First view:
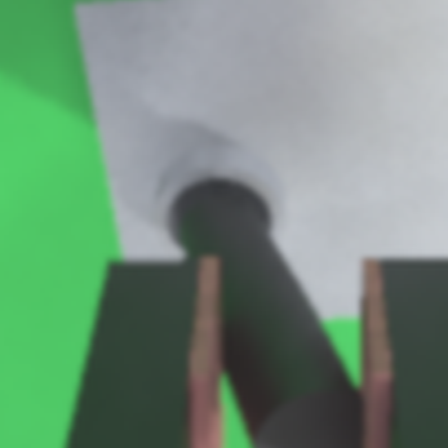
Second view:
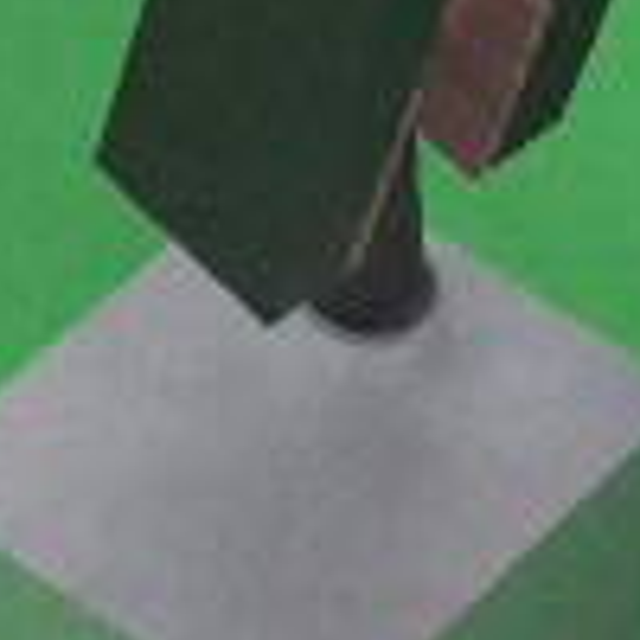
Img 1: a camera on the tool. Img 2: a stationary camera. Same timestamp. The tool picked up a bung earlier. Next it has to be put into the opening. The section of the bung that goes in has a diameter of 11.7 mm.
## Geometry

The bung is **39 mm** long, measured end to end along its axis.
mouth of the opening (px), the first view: (219, 222)
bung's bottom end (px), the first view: (219, 229)
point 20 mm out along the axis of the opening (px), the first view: (213, 326)
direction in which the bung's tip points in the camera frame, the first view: [-0.27, -0.55, 0.79]
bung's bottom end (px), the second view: (371, 273)
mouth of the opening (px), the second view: (370, 284)
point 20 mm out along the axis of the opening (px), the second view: (390, 130)
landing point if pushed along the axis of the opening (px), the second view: (370, 284)
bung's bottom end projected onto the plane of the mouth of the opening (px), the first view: (219, 222)
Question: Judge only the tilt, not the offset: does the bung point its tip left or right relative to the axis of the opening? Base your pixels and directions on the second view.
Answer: right
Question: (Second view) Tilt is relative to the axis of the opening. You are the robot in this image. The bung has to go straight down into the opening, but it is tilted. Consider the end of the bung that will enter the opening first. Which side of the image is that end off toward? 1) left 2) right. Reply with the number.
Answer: 2
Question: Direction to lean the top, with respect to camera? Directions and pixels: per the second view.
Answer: Away from the camera.
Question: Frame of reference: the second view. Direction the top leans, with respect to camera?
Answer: Toward the camera.
